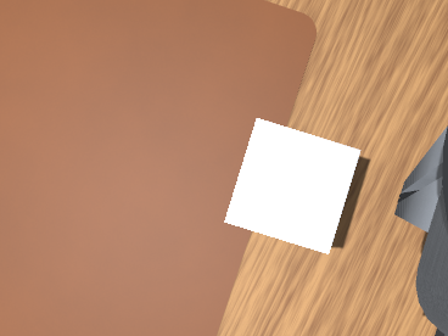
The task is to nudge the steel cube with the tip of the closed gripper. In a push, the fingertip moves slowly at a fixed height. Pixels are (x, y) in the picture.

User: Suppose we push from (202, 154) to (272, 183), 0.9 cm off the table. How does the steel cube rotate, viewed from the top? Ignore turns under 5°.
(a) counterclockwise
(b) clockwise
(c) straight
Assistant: c
